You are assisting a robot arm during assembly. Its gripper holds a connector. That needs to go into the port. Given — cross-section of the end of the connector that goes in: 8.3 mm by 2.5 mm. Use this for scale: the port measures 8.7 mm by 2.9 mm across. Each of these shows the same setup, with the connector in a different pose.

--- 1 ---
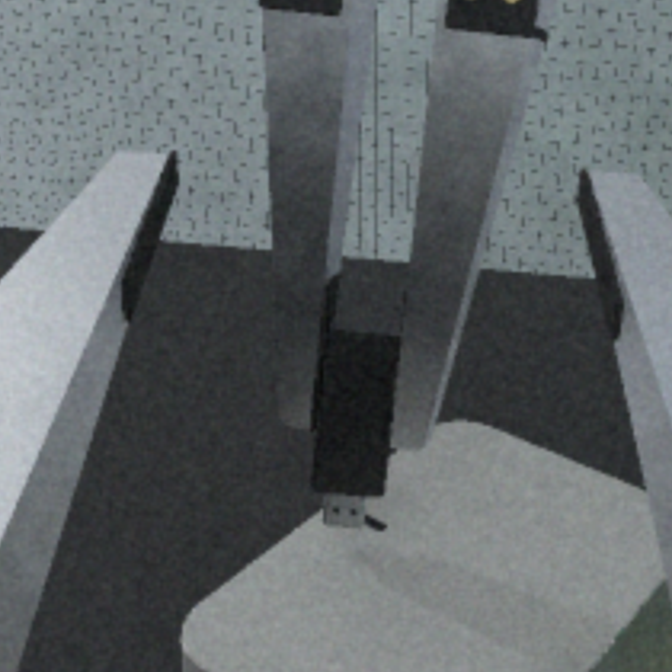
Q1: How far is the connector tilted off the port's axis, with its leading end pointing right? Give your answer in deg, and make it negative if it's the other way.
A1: -7.2
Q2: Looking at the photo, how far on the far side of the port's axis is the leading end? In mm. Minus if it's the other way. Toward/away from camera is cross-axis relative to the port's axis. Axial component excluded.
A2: -6
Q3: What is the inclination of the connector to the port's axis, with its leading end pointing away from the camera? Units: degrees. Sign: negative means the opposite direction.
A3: -16.2

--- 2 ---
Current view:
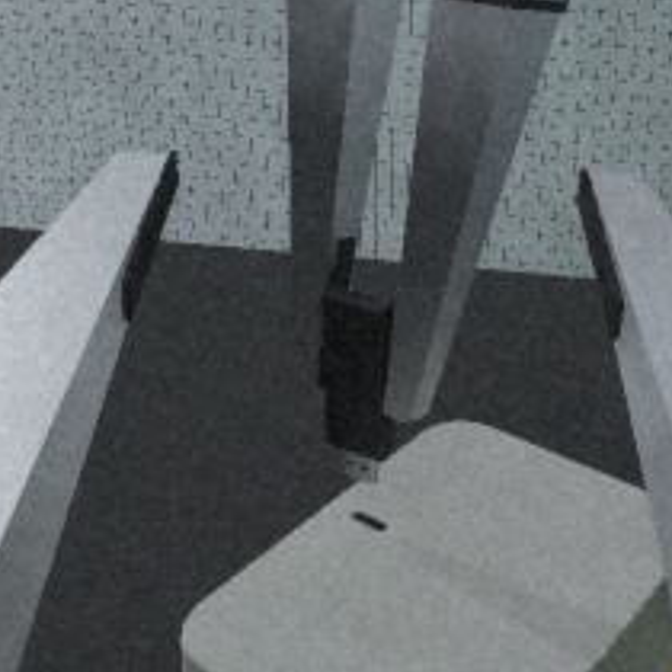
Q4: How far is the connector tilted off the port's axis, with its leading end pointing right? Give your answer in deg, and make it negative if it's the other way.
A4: 1.1
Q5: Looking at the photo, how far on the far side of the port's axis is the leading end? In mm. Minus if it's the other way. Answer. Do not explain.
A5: 1
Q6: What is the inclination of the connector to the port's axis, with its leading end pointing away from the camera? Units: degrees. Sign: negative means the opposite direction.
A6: -2.8

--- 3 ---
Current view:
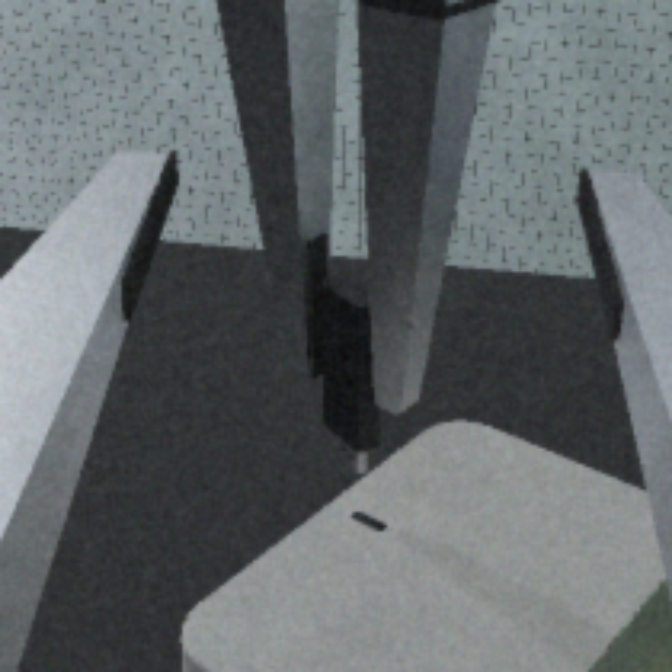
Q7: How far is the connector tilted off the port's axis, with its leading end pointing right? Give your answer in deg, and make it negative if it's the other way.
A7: 0.3
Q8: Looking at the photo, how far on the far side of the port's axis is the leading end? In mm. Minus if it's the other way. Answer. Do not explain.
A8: 4
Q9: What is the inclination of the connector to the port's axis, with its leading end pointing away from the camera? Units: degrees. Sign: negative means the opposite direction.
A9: -0.9

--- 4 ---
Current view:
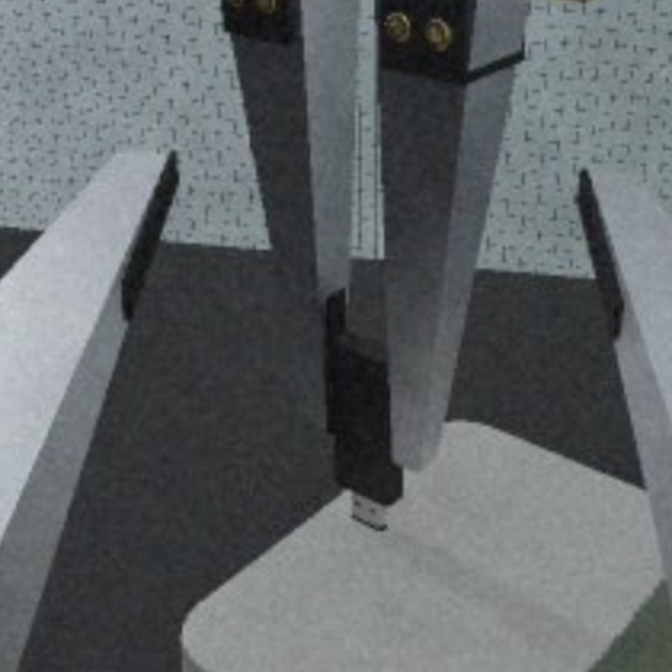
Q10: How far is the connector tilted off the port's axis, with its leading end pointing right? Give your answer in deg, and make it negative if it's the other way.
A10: 0.0
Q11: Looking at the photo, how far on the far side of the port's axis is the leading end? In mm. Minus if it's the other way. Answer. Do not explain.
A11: 0
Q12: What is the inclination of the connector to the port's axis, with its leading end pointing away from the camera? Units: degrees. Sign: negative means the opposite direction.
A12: 0.0

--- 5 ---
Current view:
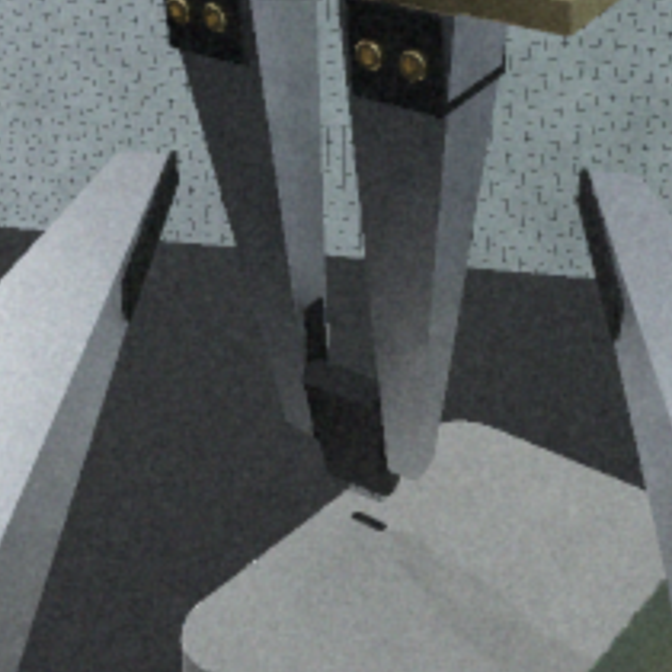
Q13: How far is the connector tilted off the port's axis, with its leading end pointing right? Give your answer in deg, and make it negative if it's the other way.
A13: 7.6
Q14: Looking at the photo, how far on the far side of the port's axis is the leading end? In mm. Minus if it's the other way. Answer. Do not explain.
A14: 2
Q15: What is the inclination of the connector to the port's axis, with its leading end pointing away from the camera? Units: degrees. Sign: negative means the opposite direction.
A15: 24.3

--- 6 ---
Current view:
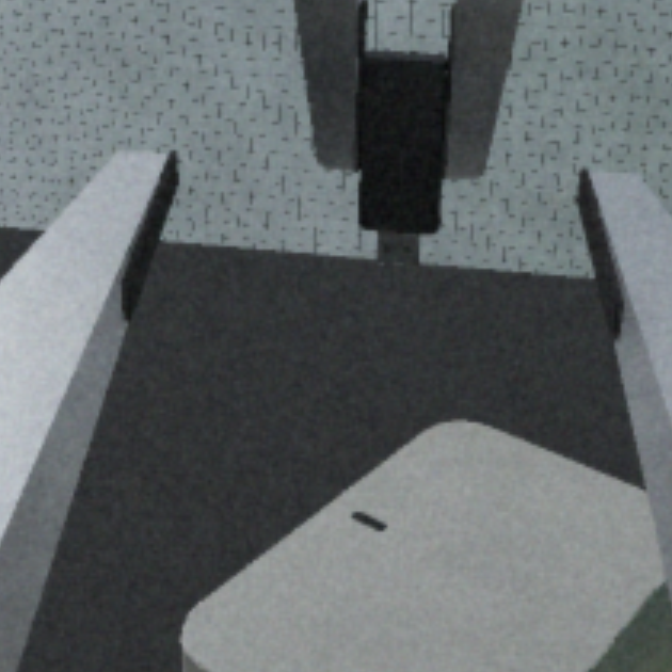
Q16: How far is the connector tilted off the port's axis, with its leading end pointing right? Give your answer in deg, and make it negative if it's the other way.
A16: -2.0
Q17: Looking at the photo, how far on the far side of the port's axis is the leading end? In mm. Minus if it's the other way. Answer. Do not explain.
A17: -8
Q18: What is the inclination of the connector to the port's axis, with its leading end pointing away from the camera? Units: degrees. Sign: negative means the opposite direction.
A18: -2.2

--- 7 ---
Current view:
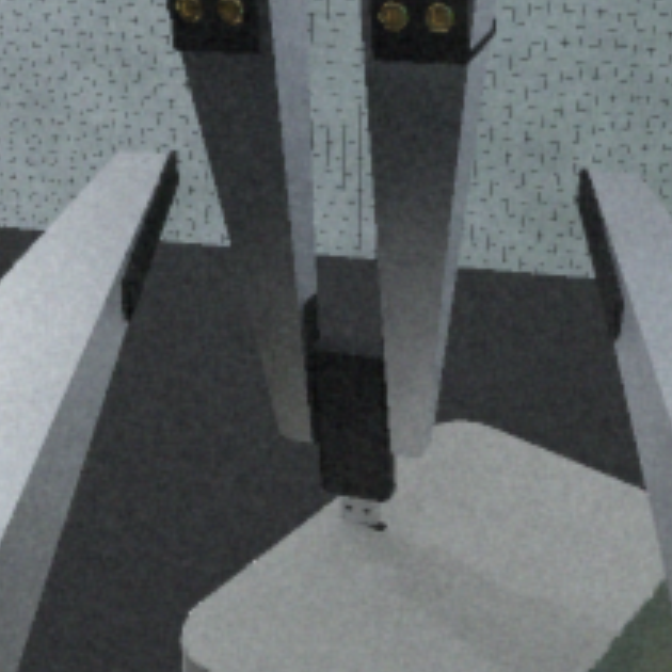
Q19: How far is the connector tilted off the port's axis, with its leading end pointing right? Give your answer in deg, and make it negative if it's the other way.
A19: 2.5
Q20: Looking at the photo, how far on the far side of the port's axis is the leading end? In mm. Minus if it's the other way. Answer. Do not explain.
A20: -1
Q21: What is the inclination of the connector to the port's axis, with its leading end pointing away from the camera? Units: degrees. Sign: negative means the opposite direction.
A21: -0.6

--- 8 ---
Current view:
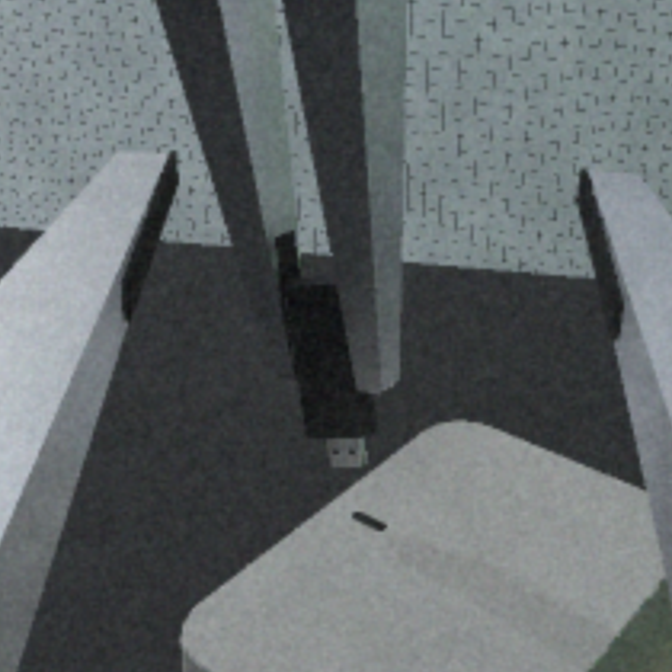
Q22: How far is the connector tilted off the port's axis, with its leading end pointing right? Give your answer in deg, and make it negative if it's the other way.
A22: 7.8
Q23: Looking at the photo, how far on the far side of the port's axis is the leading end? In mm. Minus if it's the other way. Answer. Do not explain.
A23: 4
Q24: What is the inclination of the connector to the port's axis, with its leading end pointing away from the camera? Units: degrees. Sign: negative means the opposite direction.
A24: -10.0
